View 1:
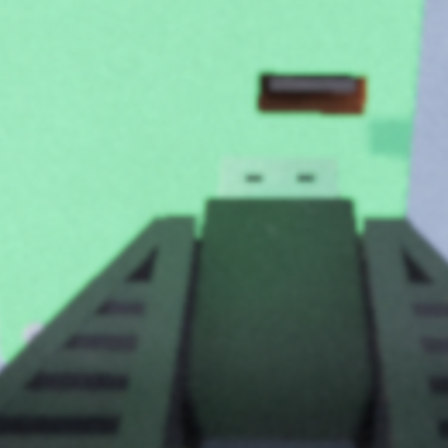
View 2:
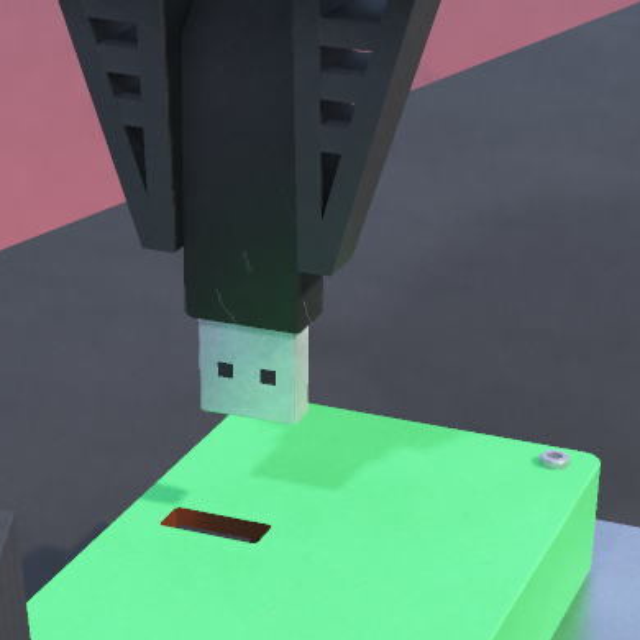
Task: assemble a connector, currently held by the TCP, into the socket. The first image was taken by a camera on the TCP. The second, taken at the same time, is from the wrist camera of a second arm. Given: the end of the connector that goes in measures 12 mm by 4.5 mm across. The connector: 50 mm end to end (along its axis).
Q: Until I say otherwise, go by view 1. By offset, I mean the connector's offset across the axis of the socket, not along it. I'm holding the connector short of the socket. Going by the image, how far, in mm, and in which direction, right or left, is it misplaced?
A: 4 mm, left
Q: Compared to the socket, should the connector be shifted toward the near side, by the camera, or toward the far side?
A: Toward the near side, 3 mm.
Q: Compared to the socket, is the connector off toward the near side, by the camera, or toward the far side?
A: Toward the far side, 3 mm.
